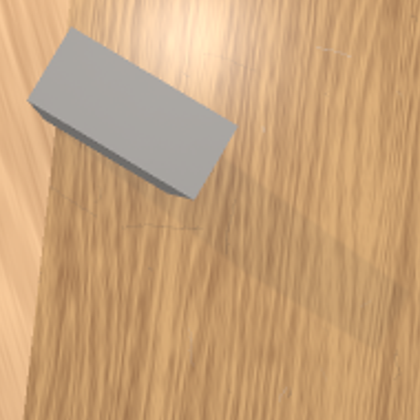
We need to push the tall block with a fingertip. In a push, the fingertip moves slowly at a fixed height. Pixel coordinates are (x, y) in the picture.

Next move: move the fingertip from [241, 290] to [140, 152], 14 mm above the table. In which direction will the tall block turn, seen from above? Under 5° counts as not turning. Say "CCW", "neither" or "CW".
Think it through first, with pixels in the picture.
In the picture, it goes mostly up.
The center of mass is at [126, 122]. Projected to the push's height, it's at [123, 127].
The push's line passes through the center of mass.
Pushing up, through the center of mass, slides it with almost no turn.
Answer: neither
